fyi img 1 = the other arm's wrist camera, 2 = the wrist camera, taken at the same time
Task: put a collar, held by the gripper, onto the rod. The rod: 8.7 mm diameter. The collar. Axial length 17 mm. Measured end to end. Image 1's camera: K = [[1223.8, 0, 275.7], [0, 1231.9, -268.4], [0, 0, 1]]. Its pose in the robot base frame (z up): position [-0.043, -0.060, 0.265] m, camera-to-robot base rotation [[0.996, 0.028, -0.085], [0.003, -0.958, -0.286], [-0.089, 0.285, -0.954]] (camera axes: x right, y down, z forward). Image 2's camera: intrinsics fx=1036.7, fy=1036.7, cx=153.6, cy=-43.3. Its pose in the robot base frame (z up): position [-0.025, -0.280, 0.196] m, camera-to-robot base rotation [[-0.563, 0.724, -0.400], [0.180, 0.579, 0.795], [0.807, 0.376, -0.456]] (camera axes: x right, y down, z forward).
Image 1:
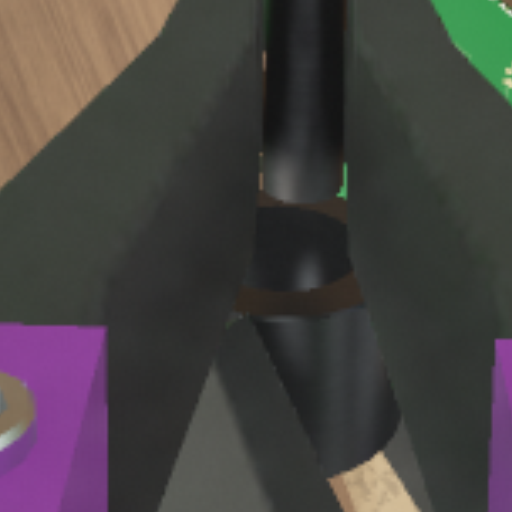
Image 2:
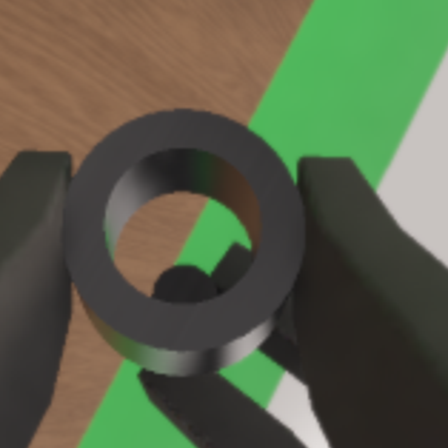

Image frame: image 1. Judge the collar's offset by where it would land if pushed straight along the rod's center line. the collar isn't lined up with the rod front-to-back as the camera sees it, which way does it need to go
forward, toward the camera
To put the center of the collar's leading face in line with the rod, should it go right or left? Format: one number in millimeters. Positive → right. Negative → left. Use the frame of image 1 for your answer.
+2.1
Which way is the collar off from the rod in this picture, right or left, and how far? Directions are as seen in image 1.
Left, 2.1 mm
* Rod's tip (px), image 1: (302, 183)
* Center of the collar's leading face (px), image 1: (280, 245)
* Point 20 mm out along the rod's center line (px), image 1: (298, 361)
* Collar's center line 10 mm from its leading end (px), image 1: (278, 332)
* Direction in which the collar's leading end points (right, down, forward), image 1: [0.02, -0.99, -0.10]
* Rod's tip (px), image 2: (184, 297)
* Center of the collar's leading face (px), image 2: (183, 261)
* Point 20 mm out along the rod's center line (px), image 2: (185, 260)
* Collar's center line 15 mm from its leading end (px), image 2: (183, 228)
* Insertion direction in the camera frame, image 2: [0.02, 0.50, 0.87]
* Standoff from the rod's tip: 8.0 mm
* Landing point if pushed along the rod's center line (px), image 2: (183, 275)
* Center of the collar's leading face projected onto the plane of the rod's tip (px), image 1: (282, 175)
